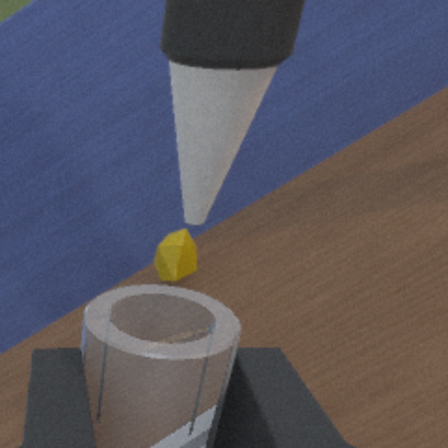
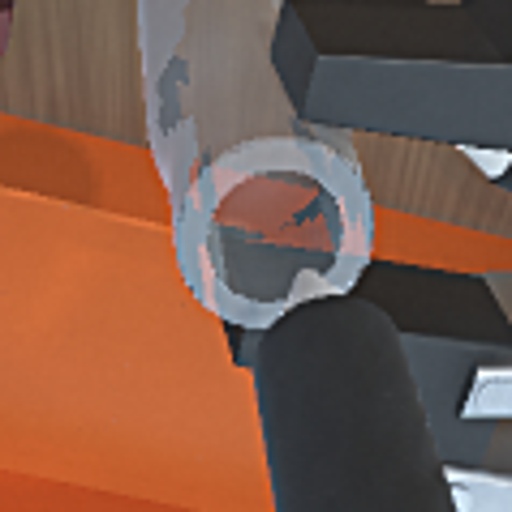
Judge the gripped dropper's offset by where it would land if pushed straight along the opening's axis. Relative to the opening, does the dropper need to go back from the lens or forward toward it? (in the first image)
Back from the lens, 1.1 mm.
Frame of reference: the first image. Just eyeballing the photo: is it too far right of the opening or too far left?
It's too far right.
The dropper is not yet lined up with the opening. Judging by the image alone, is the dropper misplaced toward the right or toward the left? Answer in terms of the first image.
Toward the right
